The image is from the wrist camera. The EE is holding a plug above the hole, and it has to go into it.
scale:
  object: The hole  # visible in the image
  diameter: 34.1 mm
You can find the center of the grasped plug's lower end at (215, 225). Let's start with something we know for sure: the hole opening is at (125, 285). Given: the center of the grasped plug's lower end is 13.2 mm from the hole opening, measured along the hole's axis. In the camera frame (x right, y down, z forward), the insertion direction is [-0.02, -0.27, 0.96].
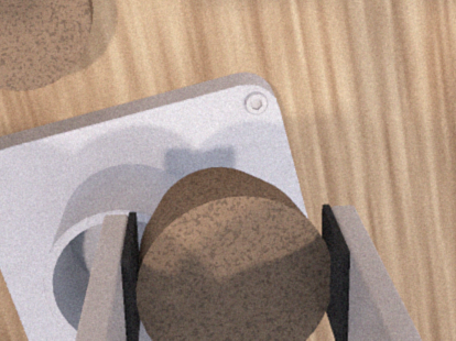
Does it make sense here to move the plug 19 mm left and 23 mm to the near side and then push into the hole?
No. That move goes the wrong way. Tilt the plug's tail end 6° left, pivoting on its leading end. Shift the plug 19 mm left and 23 mm to the far side. Then slide it straight in.
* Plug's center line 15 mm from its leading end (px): (227, 261)
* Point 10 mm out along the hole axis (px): (121, 310)
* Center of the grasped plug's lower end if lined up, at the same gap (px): (120, 318)
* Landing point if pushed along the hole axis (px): (213, 198)
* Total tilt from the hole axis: 6°
